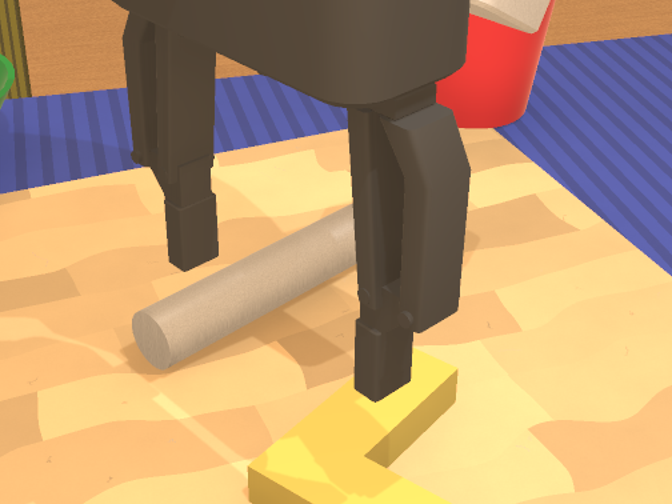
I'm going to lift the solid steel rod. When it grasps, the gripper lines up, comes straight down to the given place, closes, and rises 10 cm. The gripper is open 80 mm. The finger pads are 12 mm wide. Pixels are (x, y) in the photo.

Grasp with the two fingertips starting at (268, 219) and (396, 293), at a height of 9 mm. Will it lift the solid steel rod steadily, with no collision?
Yes
